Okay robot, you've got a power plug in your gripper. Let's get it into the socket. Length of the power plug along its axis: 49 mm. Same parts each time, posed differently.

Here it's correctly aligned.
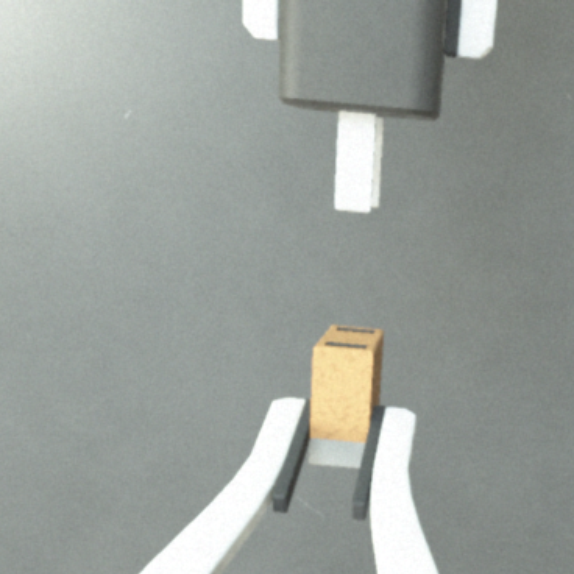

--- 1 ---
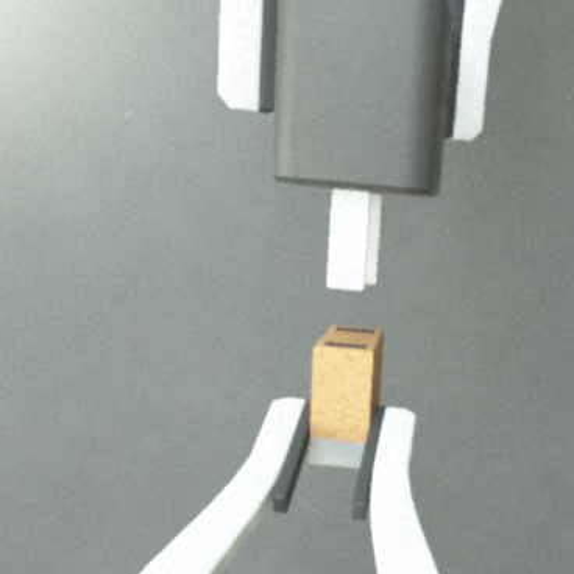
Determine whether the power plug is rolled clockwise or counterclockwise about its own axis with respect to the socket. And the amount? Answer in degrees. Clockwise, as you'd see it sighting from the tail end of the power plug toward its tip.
clockwise, 3°
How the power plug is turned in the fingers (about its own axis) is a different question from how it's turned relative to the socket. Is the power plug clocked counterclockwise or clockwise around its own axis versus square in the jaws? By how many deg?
clockwise, 31°
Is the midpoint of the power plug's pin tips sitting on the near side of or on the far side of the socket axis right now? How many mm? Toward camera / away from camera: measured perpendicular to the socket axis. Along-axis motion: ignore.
near side, 8.0 mm
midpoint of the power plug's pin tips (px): (353, 286)

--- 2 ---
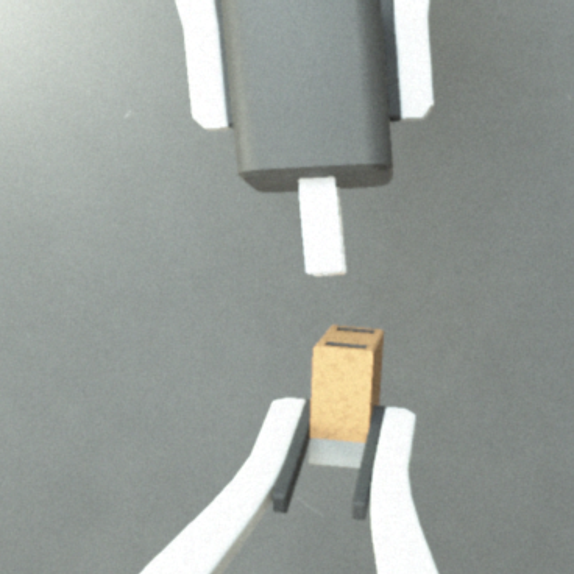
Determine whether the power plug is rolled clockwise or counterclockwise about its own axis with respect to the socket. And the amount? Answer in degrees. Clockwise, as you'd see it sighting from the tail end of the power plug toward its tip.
counterclockwise, 6°
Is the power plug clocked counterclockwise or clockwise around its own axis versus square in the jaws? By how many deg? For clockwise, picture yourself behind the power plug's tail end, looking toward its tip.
0°
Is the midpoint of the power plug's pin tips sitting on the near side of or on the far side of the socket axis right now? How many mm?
near side, 1.8 mm
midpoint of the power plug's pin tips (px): (327, 274)

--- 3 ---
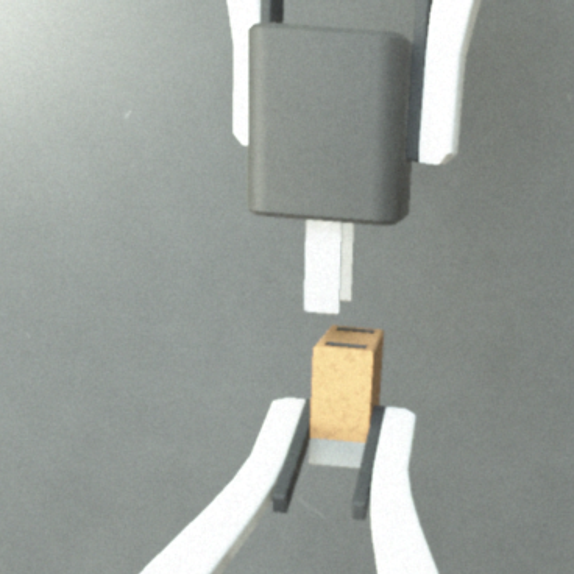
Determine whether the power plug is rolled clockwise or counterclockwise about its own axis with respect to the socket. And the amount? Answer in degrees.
clockwise, 2°
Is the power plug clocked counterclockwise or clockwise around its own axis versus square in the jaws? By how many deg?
counterclockwise, 21°
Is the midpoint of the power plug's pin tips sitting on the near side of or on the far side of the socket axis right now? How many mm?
near side, 0.2 mm
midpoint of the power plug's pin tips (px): (329, 305)
